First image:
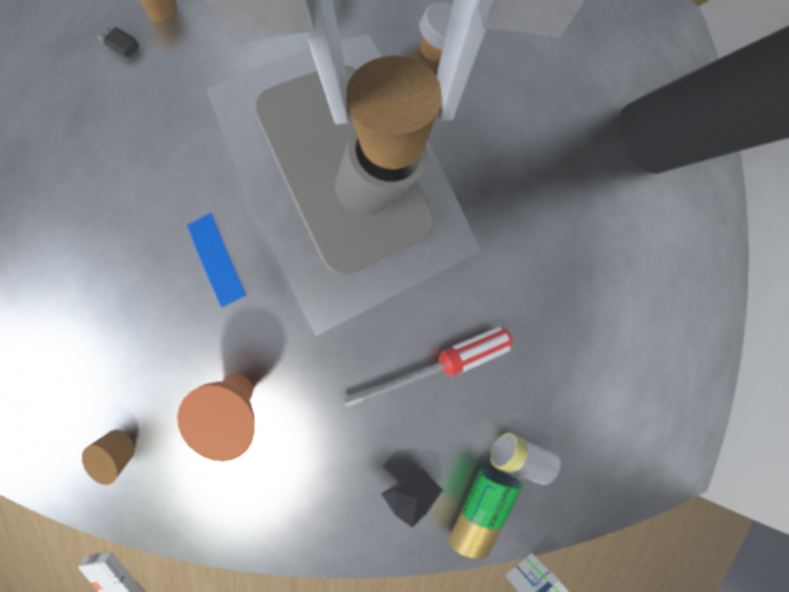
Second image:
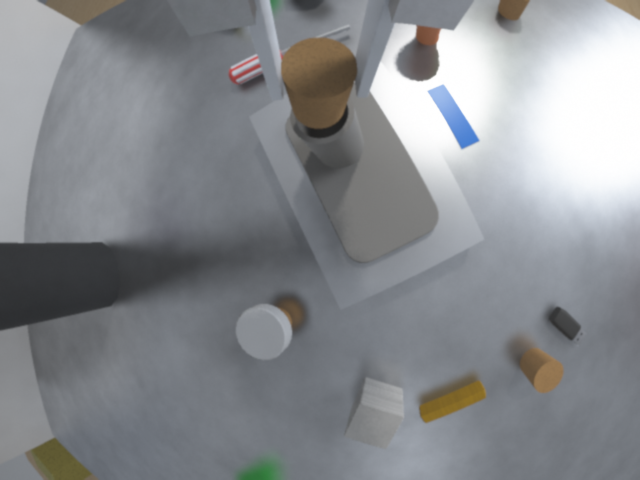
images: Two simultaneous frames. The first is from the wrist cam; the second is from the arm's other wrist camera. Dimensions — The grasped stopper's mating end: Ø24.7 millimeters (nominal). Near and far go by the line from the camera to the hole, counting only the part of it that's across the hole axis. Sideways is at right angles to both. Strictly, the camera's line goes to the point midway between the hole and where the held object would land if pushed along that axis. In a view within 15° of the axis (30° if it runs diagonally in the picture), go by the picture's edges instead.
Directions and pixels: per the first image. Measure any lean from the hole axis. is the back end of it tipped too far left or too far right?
left
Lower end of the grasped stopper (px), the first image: [393, 138]
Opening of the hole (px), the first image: [388, 150]
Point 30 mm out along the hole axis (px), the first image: [412, 115]
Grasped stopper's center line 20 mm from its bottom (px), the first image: [393, 112]
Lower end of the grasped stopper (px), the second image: [318, 104]
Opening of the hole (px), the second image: [321, 113]
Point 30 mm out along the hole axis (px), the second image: [303, 83]
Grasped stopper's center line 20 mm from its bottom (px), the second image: [318, 82]
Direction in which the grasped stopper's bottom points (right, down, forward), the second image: [-0.01, -0.01, 1.00]
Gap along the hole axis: 10.2 mm
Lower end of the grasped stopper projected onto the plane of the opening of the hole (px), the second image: [323, 113]
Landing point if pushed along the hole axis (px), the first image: [386, 149]

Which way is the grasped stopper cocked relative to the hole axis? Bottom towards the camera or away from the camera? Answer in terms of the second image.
Away

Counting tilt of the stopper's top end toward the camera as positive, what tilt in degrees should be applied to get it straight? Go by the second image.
-6°
